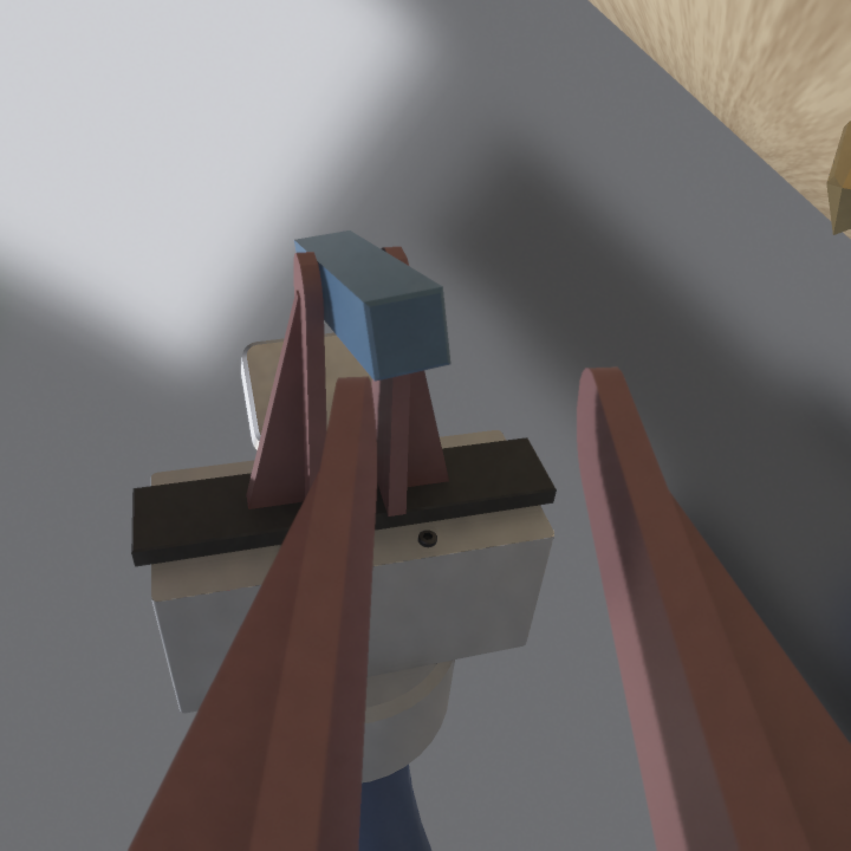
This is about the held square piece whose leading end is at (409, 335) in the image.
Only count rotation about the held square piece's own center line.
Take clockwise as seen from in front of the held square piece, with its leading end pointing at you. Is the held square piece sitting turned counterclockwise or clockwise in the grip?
counterclockwise
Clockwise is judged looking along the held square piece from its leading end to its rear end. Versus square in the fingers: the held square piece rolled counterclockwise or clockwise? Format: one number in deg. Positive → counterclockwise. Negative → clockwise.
+6
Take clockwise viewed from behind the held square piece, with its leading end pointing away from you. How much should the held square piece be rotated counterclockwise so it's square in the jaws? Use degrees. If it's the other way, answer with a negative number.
+6
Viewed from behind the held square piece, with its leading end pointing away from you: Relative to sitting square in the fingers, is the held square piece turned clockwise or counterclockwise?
clockwise
